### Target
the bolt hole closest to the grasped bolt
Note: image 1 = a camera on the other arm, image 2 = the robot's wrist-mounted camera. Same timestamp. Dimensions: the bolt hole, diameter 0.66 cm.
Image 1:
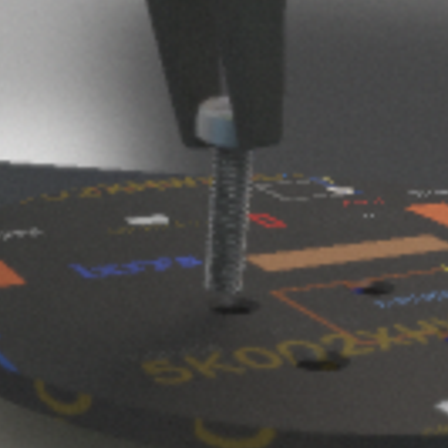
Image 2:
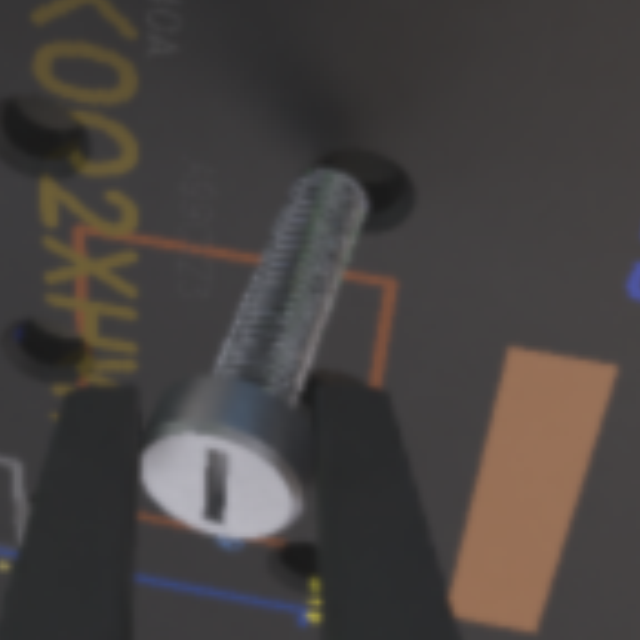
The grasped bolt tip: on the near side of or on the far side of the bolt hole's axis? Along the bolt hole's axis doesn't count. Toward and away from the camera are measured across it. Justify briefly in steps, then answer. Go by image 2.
Image 2: leading end at (329, 196), bolt hole at (359, 192)
Image 1: leading end at (222, 287), bolt hole at (232, 305)
Let g be the gap along the axis, d the offset away from image 2's camera, and s the offset to the right in image 2
s ≈ -2.1 mm
In image 2 it looks 0.7 mm out along the axis: 0.69 g + 0.72 d + 0.01 s = 0.7
In image 1 it looks -1.5 mm across the axis (right is positive): 0.91 d - 0.42 s = -1.5
Solving: g = 3.8 mm, d = -2.6 mm
Answer: Near side
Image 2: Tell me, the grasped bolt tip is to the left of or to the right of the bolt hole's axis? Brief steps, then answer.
Leading end at (329, 196), bolt hole at (359, 192)
Gap along the axis ≈ 3.9 mm
Pushed straight in, it lands at (337, 162)
Its miss has a component of 27.5 px left
Scale that way ≈ 12.95 px/mm
Offset = 27.5 / 12.95 = 2.1 mm
Answer: Left
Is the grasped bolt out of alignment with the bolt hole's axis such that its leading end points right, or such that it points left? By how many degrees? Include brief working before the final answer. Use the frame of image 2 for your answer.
Leading end at (329, 196)
20 mm back along its center line: (254, 388)
If it were straight, that would be at (282, 395)
The difference has a component of 29.2 px left
At about 14.74 px/mm, that's 29.2 / 14.74 = 2.0 mm
Its rear end leans asin(2.0 / 20) = 6° that way, so its leading end points right
Answer: Right, 6°
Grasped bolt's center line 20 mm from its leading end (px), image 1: (233, 163)
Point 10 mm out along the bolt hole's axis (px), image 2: (339, 283)
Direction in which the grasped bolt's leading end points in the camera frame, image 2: [0.29, -0.69, 0.66]
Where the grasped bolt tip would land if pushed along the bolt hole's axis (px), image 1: (221, 311)
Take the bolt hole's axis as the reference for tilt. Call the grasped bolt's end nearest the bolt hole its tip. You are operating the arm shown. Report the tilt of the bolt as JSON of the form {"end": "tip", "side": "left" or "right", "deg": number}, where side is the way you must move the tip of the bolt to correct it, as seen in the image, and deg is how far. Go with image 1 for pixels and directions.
{"end": "tip", "side": "right", "deg": 2}
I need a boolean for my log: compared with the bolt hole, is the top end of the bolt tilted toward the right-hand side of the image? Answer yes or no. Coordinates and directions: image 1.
yes
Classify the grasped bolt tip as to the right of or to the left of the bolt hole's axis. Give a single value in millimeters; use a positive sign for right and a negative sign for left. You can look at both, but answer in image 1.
-1.5
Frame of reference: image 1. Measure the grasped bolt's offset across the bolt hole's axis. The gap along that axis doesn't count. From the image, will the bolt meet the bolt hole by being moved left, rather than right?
No
